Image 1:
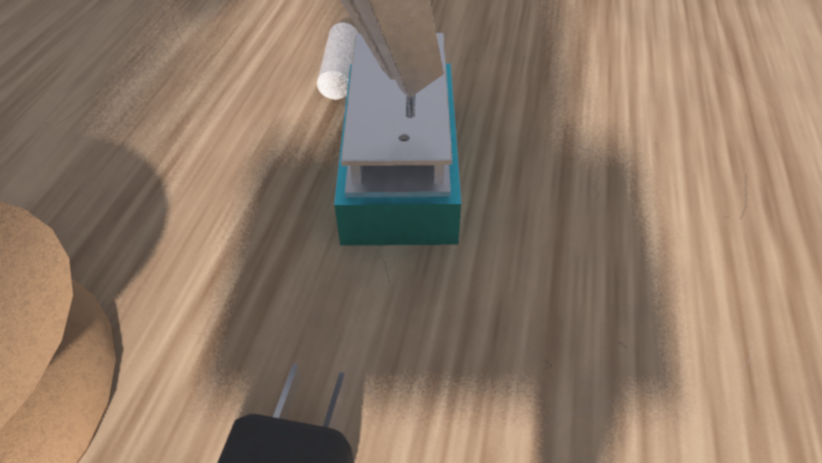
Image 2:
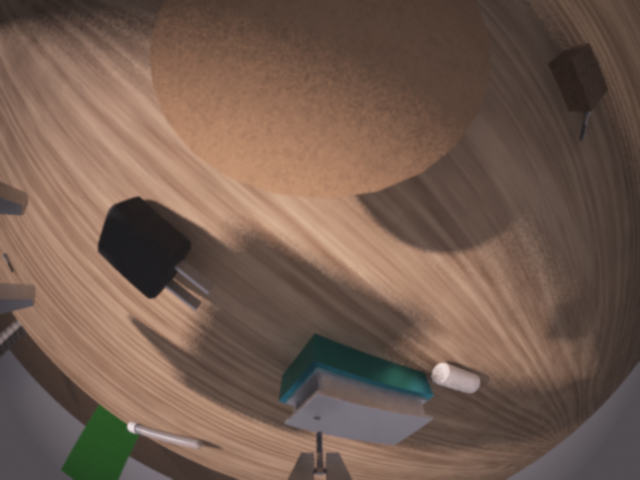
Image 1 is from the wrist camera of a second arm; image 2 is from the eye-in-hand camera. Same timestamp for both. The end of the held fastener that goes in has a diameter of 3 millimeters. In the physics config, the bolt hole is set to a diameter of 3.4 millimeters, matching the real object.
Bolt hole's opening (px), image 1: (404, 137)
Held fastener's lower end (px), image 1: (410, 115)
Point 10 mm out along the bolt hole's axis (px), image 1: (403, 111)
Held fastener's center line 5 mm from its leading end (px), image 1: (410, 101)
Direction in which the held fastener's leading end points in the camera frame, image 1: [-0.02, 0.70, 0.71]
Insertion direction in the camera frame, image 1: [0.01, 0.67, 0.74]
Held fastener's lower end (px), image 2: (319, 432)
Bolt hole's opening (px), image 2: (317, 418)
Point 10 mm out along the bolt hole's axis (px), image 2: (317, 436)
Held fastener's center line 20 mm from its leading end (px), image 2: (320, 470)
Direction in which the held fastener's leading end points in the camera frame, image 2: [-0.02, -0.39, 0.92]
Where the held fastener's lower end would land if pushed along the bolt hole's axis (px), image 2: (319, 421)
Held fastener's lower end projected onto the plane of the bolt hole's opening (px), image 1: (410, 132)
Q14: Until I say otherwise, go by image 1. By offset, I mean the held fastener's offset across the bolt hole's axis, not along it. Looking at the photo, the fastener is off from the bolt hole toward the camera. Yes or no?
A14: No
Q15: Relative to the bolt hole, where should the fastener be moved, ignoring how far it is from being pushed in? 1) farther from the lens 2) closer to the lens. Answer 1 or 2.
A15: 2
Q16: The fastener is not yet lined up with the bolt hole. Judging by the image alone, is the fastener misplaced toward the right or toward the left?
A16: Toward the right
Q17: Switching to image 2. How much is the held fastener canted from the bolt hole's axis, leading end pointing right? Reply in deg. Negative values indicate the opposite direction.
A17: -1
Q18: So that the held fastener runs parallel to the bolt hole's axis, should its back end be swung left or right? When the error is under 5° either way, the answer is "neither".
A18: neither
